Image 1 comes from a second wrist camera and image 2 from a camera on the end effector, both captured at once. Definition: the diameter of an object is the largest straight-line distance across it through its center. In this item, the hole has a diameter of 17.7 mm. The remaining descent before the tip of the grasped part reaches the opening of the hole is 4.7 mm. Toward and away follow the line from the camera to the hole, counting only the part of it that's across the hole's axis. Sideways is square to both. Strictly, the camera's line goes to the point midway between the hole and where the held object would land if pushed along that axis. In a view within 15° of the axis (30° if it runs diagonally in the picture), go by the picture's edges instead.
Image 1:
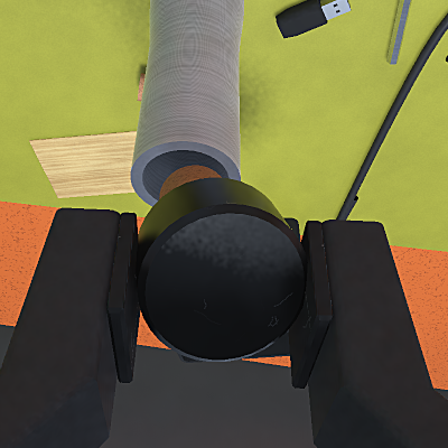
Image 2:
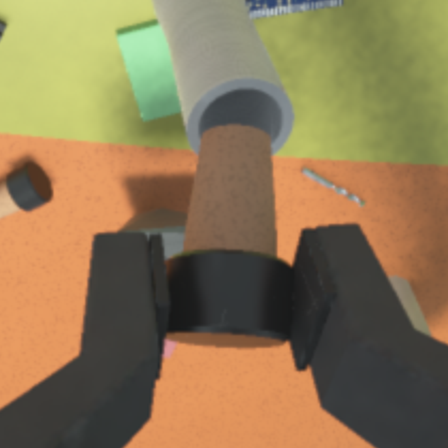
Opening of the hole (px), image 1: (185, 180)
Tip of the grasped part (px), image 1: (194, 198)
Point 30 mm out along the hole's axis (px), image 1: (176, 311)
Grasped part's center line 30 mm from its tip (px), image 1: (216, 261)
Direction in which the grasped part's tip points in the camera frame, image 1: [-0.16, -0.29, 0.94]
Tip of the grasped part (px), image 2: (236, 139)
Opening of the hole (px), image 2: (241, 125)
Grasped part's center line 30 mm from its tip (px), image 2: (227, 290)
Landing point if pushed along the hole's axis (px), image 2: (231, 126)
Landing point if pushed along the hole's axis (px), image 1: (195, 181)

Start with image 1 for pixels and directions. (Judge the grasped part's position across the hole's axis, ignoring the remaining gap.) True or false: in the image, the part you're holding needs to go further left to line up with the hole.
True

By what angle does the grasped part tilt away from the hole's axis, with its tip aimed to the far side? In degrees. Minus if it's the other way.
32

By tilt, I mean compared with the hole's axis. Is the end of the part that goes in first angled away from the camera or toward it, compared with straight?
away
